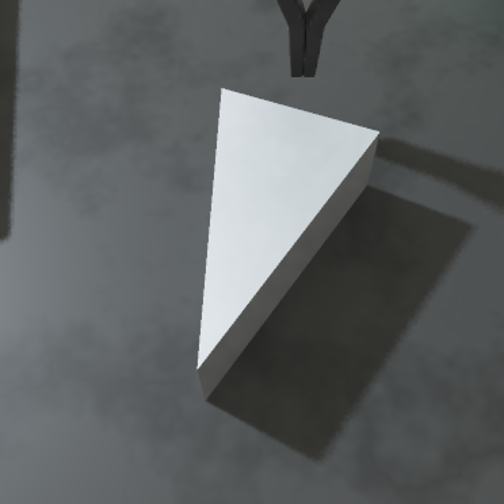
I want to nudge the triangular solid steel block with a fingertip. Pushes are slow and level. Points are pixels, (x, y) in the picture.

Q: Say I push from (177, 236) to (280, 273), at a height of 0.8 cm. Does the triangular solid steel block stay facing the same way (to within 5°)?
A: No
